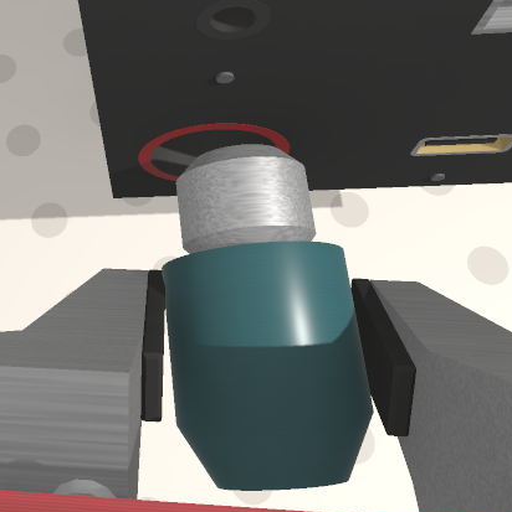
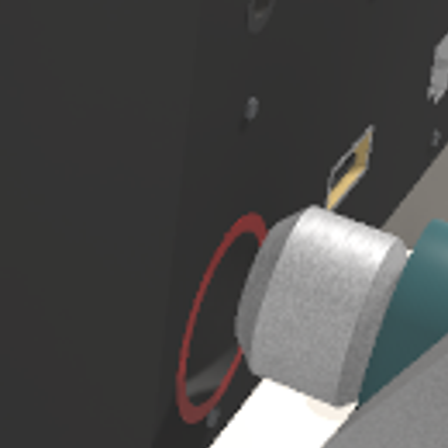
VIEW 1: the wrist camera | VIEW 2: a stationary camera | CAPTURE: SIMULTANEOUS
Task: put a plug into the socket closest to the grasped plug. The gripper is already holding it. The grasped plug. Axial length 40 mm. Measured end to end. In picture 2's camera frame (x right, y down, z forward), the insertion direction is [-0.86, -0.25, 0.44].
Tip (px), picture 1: (237, 159)
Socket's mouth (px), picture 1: (213, 155)
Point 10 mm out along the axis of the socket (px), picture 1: (219, 222)
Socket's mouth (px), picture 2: (223, 318)
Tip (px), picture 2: (259, 280)
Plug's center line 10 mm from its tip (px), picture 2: (356, 317)
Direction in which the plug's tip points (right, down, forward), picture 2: [-0.87, -0.31, 0.37]
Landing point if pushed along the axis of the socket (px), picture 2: (239, 272)
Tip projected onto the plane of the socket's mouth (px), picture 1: (235, 144)

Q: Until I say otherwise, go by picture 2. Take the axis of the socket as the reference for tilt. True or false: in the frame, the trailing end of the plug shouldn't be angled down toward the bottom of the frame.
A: True

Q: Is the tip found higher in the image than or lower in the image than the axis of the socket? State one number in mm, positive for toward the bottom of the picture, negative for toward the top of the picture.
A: -5

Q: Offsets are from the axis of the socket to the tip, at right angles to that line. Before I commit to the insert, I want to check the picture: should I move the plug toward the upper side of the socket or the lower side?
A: Move it toward the lower side in the picture.

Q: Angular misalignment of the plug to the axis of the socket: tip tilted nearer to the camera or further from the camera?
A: Nearer

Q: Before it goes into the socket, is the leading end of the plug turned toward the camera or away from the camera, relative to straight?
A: toward
